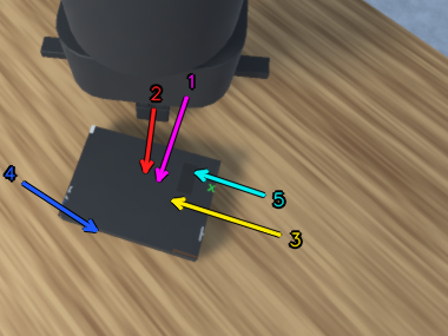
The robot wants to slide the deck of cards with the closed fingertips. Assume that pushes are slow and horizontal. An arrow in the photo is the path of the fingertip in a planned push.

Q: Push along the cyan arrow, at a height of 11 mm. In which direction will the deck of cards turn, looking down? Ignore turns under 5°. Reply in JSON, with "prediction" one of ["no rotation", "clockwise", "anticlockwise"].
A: {"prediction": "anticlockwise"}
